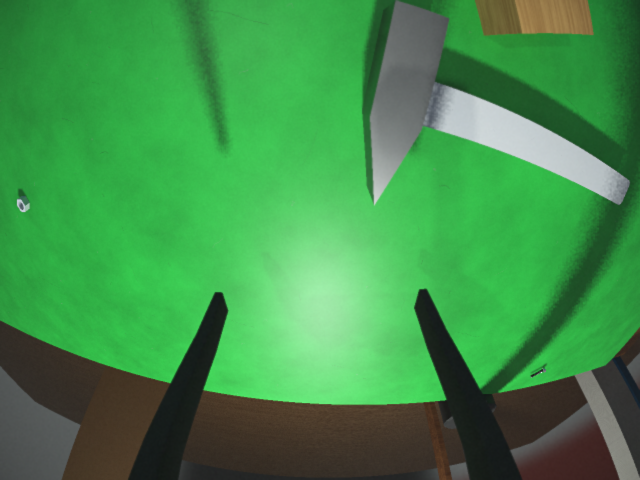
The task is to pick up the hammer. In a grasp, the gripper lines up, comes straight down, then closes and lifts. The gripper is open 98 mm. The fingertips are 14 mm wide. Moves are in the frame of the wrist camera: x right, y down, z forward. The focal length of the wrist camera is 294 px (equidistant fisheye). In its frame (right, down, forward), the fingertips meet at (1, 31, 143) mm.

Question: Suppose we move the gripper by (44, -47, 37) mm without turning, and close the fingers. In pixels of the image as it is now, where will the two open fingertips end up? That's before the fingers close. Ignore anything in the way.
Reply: (313, 216) and (460, 215)

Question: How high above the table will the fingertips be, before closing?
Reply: 5 mm

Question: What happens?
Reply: The fingers miss it, and close on air.

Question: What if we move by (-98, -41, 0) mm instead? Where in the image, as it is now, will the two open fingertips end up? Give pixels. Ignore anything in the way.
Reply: (86, 226) and (225, 219)

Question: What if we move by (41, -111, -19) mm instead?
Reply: (303, 74) and (488, 88)
